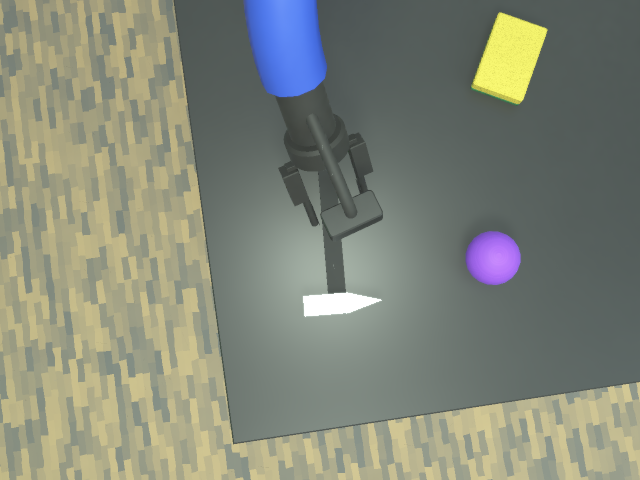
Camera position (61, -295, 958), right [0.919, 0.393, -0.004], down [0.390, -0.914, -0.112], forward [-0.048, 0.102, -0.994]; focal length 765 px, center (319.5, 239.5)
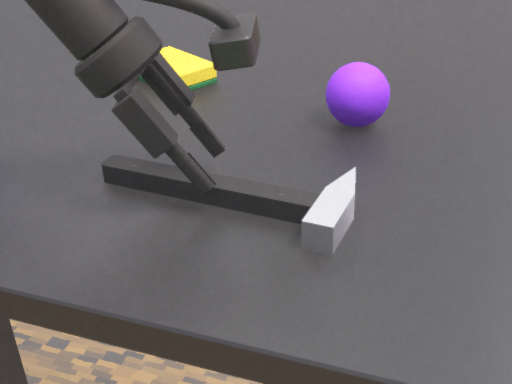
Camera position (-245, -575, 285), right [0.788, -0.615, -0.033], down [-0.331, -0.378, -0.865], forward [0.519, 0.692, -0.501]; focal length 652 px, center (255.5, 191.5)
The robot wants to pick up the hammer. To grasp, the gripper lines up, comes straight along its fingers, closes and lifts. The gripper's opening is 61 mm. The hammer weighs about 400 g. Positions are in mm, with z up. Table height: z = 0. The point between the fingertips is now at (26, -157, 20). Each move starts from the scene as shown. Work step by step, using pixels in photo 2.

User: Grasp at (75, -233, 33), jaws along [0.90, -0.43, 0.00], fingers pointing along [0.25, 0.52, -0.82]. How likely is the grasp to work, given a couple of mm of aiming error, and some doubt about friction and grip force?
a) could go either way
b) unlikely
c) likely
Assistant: Open fingertips: (281, 175) and (353, 165)
Their height above the table: 33 mm
Way in: clear.
Between the pads: nothing. They close 6 mm short of it.
Answer: b

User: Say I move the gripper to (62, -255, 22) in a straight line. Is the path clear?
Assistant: Path of the gripper's tip: (215, 170) to (324, 198)
Height above the table: 20 mm to 22 mm
After 85 mm, a finger hits the hammer at (306, 214).
Answer: No.
